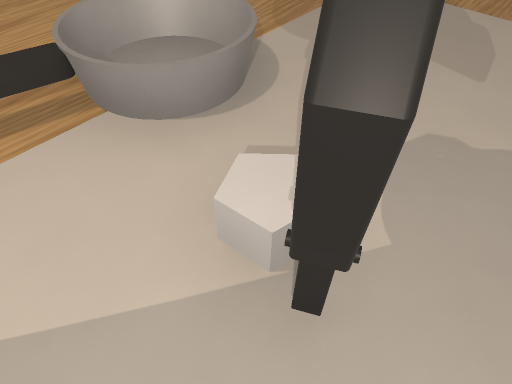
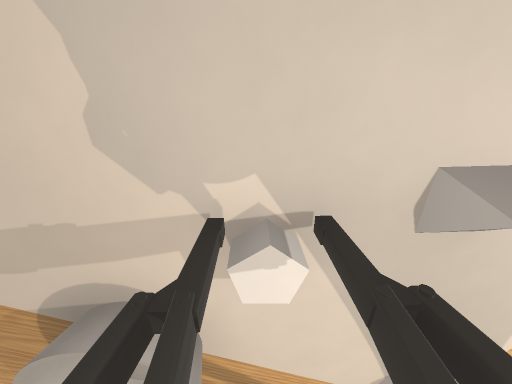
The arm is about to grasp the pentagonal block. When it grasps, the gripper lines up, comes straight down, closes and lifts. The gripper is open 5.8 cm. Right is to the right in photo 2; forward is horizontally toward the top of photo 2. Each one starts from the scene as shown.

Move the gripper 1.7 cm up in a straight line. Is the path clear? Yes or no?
Yes

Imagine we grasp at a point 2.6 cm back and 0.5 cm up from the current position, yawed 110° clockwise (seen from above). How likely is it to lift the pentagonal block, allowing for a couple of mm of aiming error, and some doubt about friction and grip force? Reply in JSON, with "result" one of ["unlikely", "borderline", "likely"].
{"result": "likely"}

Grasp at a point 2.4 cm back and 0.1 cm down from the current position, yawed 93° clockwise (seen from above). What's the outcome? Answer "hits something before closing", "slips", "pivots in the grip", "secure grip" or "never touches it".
secure grip

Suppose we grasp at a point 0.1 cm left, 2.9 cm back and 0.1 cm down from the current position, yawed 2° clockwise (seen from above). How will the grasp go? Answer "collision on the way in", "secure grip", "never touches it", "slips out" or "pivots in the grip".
secure grip

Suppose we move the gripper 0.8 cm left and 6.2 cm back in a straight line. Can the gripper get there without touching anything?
Yes

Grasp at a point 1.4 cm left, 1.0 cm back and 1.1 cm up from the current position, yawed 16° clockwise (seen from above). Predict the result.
A finger hits the pentagonal block on the way in.
